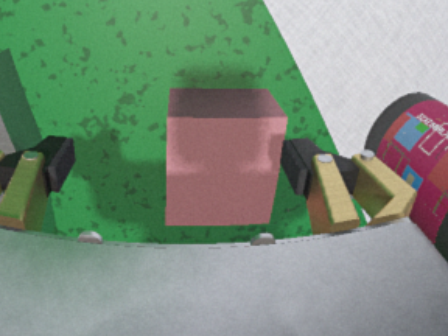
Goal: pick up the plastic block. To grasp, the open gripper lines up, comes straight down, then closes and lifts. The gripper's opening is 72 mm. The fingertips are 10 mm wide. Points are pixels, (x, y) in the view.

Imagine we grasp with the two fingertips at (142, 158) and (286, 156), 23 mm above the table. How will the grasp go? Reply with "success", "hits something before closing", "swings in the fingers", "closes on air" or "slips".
success
